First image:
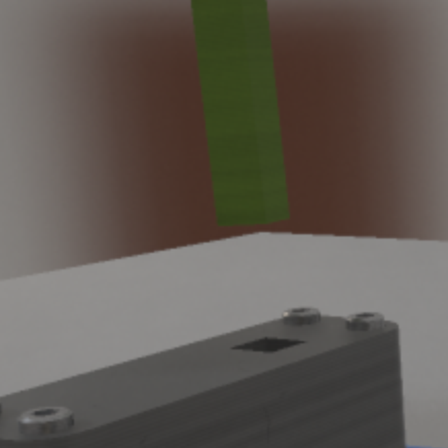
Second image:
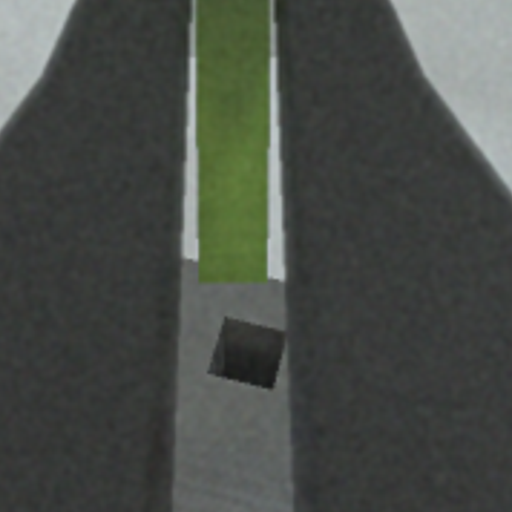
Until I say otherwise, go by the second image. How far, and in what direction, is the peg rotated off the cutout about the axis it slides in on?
15 degrees counterclockwise

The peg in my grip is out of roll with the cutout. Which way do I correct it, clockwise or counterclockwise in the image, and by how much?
Clockwise, by 15°.

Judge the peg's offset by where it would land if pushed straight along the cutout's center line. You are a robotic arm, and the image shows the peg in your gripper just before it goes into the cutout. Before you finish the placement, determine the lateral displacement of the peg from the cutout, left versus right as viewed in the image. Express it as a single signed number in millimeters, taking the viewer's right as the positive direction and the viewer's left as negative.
-2.2 mm

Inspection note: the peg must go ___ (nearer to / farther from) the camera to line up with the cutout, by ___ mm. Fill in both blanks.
Farther from, 1.8 mm

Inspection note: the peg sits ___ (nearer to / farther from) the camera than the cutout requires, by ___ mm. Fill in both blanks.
Nearer to, 1.8 mm

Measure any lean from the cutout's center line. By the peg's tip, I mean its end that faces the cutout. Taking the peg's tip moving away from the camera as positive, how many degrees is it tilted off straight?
2°
